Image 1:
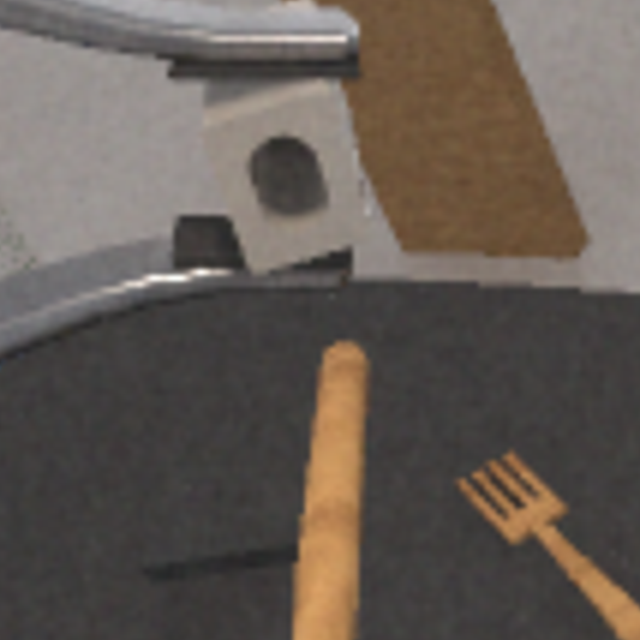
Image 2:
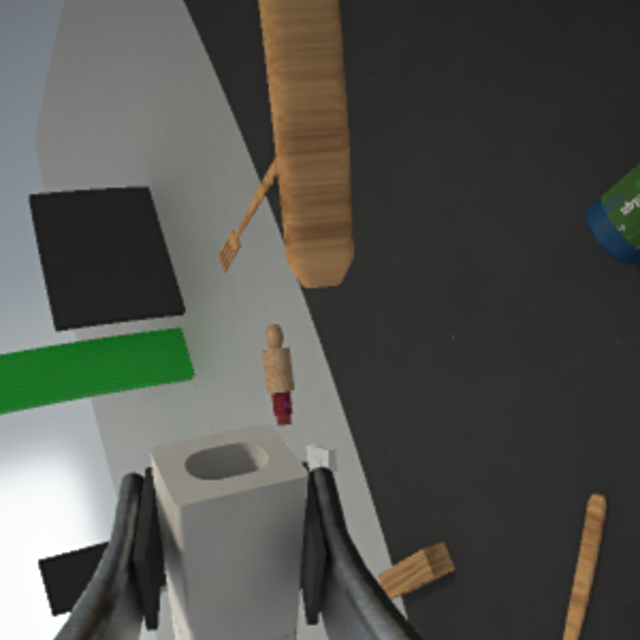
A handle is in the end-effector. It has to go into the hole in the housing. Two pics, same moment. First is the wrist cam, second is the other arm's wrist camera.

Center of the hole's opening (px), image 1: [289, 184]
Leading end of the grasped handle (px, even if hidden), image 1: [345, 372]
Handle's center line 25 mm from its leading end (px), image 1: [339, 445]
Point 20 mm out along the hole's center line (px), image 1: [293, 237]
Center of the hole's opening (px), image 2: [226, 460]
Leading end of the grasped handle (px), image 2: [321, 282]
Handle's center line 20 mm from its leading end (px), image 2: [312, 150]
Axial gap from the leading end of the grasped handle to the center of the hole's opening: 27.1 mm
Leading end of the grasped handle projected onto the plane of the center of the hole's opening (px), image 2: [313, 438]
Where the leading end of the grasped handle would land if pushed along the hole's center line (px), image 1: [334, 287]
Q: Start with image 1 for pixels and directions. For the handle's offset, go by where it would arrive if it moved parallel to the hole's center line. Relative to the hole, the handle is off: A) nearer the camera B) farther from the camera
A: B
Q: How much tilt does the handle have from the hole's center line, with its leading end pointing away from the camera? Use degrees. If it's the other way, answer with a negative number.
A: 7.0
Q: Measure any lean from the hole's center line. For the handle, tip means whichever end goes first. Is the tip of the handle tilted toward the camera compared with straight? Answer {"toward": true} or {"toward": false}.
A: {"toward": false}
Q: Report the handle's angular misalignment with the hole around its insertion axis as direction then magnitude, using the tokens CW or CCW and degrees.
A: CW 16.7
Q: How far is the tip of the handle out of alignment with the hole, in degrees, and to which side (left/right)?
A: 3.9 degrees, right
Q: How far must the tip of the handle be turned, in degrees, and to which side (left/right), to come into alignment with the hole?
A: 3.9 degrees, left
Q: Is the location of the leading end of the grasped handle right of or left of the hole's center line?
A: Right
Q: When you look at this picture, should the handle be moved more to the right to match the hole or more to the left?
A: left
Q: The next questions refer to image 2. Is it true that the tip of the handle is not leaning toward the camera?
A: Yes
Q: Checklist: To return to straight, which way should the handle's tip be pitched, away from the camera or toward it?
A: The tip should be pitched 5.3° toward the camera.
